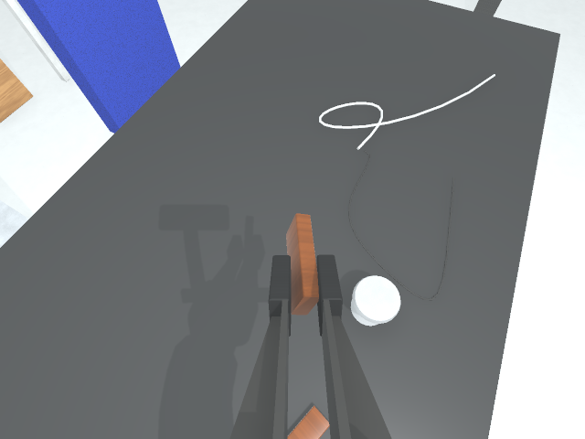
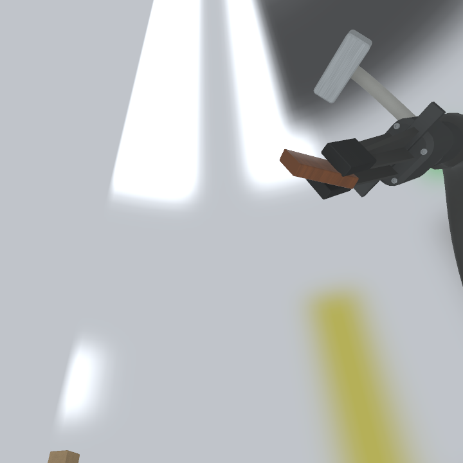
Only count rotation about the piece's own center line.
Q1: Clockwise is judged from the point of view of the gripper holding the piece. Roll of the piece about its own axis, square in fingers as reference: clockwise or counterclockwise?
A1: clockwise
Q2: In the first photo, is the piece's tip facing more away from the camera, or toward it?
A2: away
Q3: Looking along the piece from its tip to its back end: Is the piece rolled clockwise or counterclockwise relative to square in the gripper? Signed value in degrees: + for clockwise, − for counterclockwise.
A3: -17
